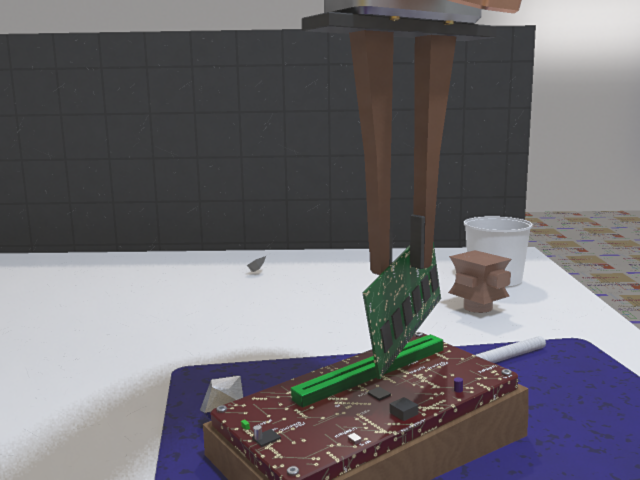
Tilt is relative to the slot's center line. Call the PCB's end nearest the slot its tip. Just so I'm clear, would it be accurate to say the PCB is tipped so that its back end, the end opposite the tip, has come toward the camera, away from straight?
Yes

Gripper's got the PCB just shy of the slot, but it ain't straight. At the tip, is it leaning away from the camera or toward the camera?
Away

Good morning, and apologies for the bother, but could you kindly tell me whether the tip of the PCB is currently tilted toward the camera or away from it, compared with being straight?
Away

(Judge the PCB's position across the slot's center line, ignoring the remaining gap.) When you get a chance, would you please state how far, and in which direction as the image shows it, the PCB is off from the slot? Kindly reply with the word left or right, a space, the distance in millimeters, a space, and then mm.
right 23.3 mm

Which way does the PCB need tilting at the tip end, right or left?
Left

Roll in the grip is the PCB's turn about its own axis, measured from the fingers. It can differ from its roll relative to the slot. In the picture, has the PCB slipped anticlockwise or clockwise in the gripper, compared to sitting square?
anticlockwise

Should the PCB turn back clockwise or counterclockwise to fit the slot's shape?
clockwise

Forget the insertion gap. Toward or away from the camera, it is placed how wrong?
Too much toward the camera
